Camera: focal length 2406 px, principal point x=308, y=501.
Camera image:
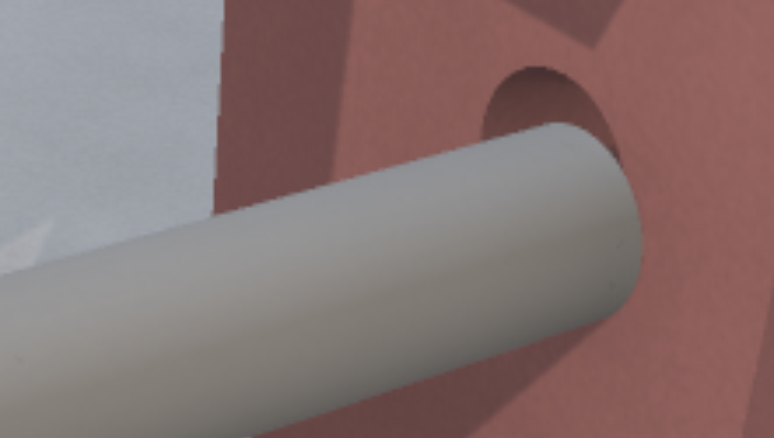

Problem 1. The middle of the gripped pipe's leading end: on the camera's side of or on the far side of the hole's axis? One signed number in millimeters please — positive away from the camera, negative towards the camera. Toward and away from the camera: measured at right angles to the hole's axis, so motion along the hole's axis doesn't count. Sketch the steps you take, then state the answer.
Tip at x=572, y=222, hole at x=550, y=175
Gap along the axis ≈ 0.2 mm
Pushed straight in, it lands at x=574, y=222
Its miss has a component of 9.8 px towards the camera
Scale that way ≈ 9.45 px/mm
Offset = 9.8 / 9.45 = 1.0 mm
Answer: -1.0

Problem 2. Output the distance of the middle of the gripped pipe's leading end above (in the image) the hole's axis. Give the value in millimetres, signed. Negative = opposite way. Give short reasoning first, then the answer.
Tip at x=572, y=222, hole at x=550, y=175
Gap along the axis ≈ 0.2 mm
Pushed straight in, it lands at x=574, y=222
Its miss has a component of 51.4 px down in the image
Scale that way ≈ 14.93 px/mm
Offset = 51.4 / 14.93 = 3.4 mm
Answer: -3.4

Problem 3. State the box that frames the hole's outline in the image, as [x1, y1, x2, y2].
[480, 66, 625, 281]

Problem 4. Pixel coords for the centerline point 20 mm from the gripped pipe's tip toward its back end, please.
x=333, y=295

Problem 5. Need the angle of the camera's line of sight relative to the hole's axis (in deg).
51

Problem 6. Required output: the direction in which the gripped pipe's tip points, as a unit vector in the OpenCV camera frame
[0.81, -0.29, 0.52]

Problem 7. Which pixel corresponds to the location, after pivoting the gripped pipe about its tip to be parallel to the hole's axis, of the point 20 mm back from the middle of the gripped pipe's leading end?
x=333, y=295
